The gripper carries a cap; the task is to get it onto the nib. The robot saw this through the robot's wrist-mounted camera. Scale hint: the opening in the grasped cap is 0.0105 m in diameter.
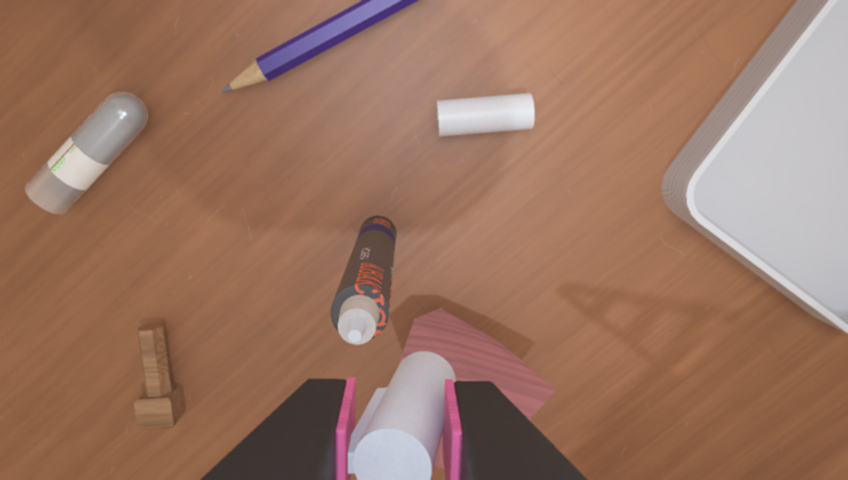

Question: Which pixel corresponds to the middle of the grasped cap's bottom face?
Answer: [425, 379]

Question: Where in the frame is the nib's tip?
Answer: [354, 335]

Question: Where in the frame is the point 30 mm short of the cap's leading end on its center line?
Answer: [398, 449]

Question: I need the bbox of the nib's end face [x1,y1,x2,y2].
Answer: [348, 329, 361, 342]

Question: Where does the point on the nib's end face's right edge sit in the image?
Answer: [361, 336]

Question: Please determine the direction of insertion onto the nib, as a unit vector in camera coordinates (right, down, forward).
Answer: [-0.03, -0.20, 0.98]

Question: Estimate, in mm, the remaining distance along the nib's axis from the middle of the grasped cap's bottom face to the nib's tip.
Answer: 3.9 mm

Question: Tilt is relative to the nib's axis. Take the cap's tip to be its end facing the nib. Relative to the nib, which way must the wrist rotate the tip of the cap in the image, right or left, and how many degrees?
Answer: Left, 11 degrees

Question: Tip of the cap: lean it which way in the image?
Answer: Left

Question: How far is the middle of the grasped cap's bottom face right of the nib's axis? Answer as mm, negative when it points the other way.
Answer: 16.3

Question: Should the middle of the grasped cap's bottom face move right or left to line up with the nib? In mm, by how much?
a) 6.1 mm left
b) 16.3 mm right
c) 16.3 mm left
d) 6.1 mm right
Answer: c

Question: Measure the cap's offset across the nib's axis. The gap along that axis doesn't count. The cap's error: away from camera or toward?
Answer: Away from the camera.

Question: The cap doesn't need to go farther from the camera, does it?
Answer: No, it doesn't.
